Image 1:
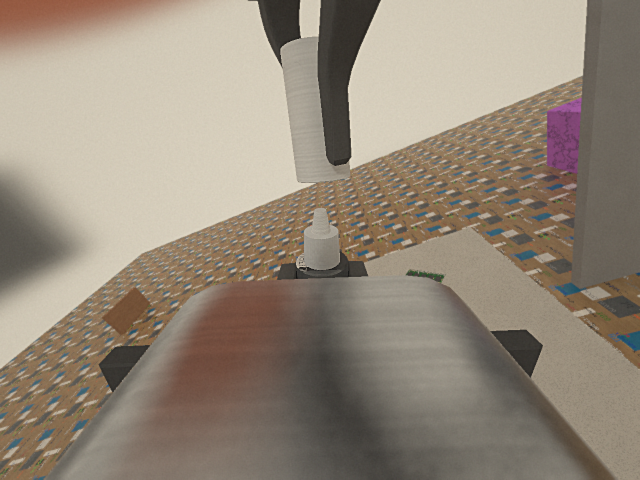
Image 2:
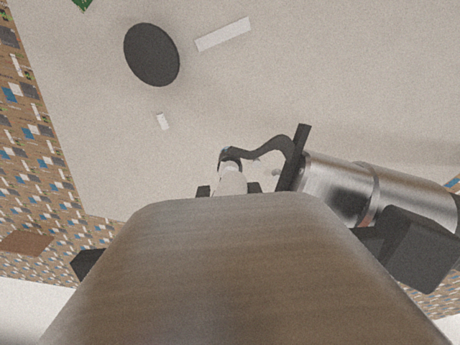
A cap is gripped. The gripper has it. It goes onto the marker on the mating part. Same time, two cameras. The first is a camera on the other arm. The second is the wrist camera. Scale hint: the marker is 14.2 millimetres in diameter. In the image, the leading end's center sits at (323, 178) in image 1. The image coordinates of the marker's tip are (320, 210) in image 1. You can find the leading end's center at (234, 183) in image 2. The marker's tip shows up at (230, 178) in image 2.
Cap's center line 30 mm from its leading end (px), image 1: (313, 72)
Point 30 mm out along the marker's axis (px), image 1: (316, 116)
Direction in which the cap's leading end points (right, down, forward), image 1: [0.09, 0.93, 0.35]
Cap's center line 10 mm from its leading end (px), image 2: (232, 190)
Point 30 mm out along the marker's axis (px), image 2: (231, 198)
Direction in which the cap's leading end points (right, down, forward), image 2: [0.11, -0.34, 0.93]
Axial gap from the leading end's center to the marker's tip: 12 mm
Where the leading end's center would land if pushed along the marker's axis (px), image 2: (233, 177)
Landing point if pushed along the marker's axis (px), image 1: (324, 211)

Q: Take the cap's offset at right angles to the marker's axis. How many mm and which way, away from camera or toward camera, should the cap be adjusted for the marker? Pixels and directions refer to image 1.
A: 2 mm away from the camera.

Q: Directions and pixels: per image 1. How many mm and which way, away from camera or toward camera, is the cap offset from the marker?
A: 2 mm toward the camera.

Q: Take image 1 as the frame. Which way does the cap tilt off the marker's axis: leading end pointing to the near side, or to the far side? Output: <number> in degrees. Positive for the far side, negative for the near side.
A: -8

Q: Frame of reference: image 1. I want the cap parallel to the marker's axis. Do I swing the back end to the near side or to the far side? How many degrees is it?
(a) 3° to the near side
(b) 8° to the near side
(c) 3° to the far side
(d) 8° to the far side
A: b

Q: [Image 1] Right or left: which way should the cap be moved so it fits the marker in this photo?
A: left

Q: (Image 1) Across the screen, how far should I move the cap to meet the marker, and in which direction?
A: 2 mm to the left

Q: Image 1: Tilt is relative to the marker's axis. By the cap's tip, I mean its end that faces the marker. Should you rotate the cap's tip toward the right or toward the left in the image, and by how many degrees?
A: Toward the left, 4°

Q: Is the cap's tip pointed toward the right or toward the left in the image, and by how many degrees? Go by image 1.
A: Toward the right, 4°
